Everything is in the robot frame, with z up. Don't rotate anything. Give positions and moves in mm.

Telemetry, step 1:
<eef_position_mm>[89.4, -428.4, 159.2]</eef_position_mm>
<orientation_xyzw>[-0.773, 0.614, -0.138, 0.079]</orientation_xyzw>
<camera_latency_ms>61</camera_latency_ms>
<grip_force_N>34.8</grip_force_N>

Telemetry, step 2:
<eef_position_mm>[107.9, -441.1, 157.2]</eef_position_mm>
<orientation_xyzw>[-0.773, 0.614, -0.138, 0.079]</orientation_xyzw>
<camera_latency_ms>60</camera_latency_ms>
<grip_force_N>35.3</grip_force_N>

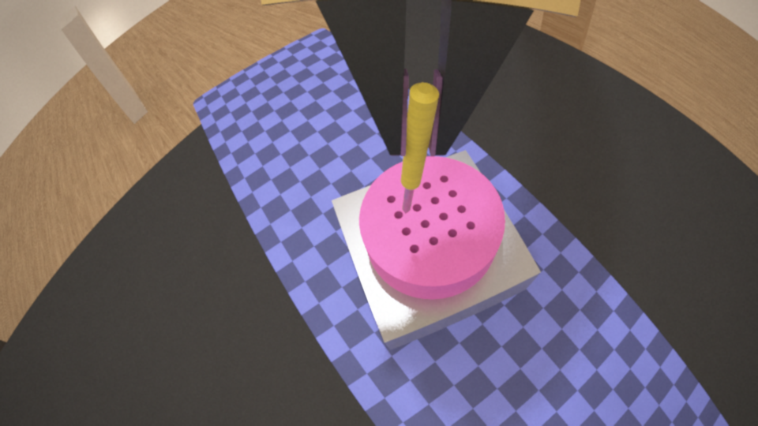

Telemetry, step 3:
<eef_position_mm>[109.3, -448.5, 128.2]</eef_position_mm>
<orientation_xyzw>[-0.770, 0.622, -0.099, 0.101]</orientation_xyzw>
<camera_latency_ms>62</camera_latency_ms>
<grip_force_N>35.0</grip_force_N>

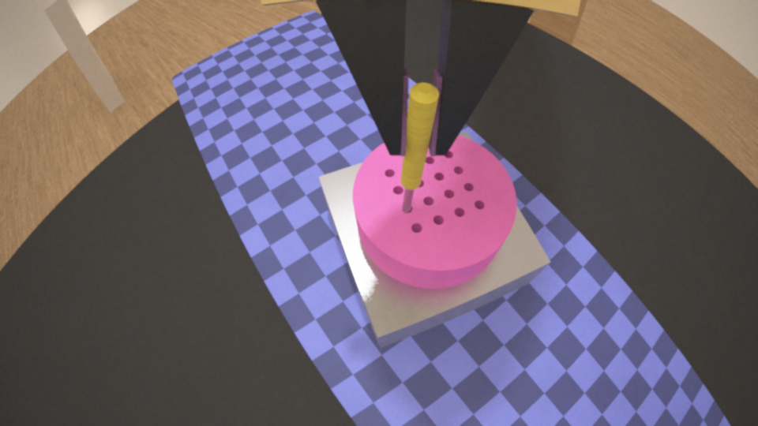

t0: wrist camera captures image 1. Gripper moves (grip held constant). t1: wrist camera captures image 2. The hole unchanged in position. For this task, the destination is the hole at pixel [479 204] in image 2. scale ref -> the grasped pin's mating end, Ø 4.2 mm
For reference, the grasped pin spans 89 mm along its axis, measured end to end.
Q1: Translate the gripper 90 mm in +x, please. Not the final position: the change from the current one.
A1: [90.0, 0.0, 0.0]
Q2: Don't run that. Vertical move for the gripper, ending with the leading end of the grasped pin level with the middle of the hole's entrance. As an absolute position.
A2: [109.3, -448.5, 126.7]
